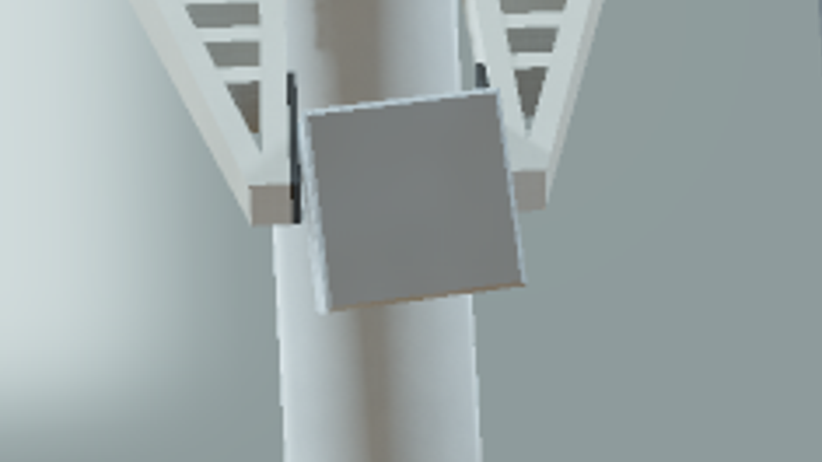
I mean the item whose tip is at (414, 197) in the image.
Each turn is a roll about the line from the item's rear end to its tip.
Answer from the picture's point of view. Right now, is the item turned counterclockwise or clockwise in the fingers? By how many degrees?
Counterclockwise, 4°
